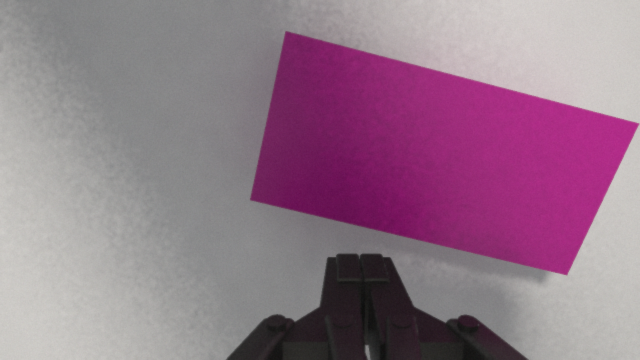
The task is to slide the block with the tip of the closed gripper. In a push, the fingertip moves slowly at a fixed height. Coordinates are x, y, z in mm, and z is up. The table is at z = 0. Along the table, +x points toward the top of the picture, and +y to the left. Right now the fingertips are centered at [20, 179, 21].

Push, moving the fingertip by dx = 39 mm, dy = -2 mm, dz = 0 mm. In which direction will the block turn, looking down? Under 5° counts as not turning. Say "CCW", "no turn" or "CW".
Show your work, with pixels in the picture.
The push goes from [358, 284] to [369, 167].
In the picture, it goes mostly up.
The center of mass is at [426, 151]. Projected to the push's height, it's at [431, 157].
The push's line passes left of the center of mass.
Pushing up, left of the center of mass, turns it clockwise.
Answer: CW

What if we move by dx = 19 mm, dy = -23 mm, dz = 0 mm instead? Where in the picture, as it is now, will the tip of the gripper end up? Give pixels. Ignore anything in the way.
[436, 230]
